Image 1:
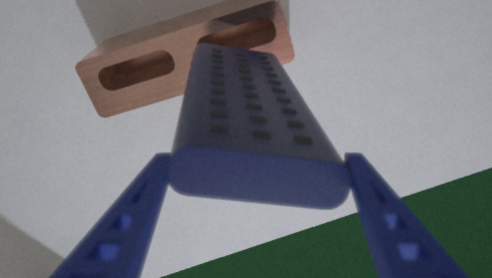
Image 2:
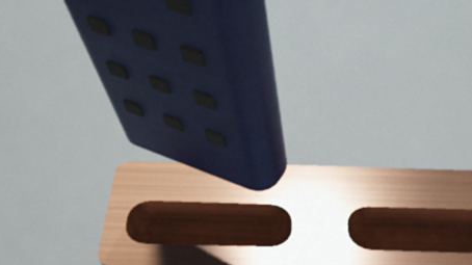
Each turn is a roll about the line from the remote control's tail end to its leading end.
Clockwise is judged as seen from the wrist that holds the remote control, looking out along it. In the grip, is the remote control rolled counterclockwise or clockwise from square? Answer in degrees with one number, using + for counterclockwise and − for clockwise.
-9.8
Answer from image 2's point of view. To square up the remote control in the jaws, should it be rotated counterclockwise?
yes
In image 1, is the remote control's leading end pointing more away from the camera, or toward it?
away
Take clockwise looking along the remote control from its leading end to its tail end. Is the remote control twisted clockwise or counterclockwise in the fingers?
counterclockwise
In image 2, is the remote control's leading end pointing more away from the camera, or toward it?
away
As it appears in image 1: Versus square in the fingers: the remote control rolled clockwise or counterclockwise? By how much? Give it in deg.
9.8° clockwise
